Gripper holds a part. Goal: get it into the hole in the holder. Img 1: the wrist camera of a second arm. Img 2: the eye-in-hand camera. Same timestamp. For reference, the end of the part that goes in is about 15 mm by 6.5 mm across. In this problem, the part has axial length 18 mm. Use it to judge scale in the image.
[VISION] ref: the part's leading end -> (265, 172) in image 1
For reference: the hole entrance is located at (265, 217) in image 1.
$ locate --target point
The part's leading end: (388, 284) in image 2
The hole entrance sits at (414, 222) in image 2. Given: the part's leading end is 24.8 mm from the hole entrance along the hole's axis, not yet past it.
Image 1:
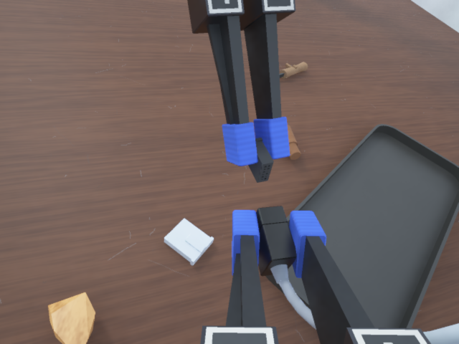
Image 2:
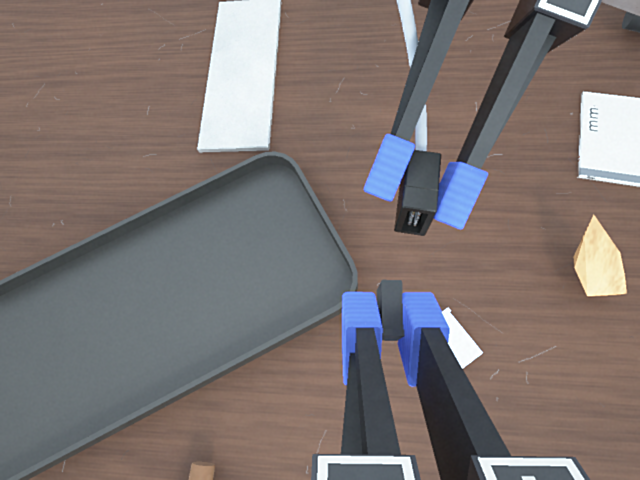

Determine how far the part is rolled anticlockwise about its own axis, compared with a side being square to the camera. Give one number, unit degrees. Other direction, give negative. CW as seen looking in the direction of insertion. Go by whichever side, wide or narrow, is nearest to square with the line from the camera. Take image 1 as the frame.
28.2
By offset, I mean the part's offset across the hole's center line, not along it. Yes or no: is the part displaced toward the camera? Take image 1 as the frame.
No
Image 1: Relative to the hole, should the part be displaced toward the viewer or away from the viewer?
Toward the viewer
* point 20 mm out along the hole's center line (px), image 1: (255, 182)
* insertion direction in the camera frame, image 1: [0.18, 0.81, -0.55]
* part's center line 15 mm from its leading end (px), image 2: (389, 330)
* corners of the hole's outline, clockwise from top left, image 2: (408, 211), (428, 214), (419, 233), (401, 230)
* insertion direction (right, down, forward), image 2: [0.17, -0.91, 0.38]
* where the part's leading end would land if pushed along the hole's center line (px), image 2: (396, 219)
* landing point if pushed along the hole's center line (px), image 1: (278, 215)
